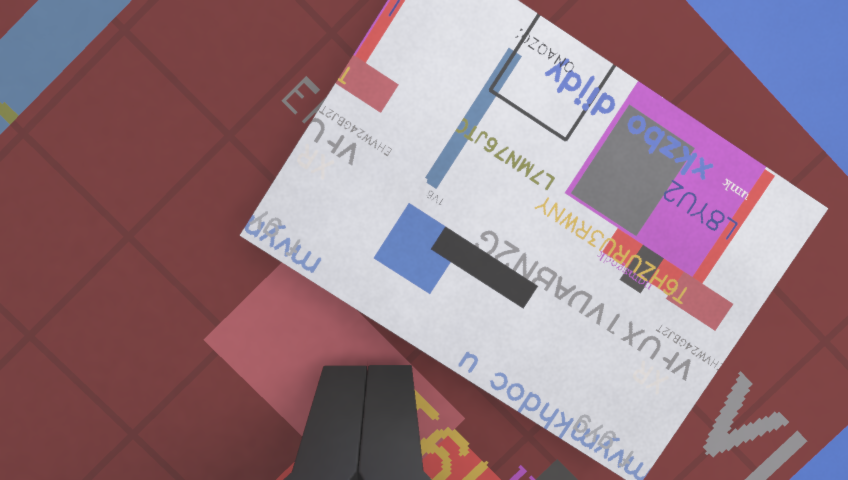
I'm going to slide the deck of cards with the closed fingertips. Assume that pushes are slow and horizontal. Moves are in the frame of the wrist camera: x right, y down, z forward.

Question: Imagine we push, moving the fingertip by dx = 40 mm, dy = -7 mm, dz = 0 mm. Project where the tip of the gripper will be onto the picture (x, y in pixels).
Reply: (551, 365)

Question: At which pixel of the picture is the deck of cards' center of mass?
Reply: (527, 219)

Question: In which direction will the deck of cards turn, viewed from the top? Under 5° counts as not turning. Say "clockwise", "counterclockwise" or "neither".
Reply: counterclockwise

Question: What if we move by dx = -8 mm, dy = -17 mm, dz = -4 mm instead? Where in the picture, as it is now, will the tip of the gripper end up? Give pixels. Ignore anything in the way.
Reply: (330, 322)

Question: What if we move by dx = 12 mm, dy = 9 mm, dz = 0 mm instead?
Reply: (422, 438)

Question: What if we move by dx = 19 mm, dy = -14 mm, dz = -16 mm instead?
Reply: (460, 343)

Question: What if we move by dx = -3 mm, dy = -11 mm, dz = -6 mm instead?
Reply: (350, 348)

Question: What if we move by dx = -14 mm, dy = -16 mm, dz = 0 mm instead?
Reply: (304, 322)
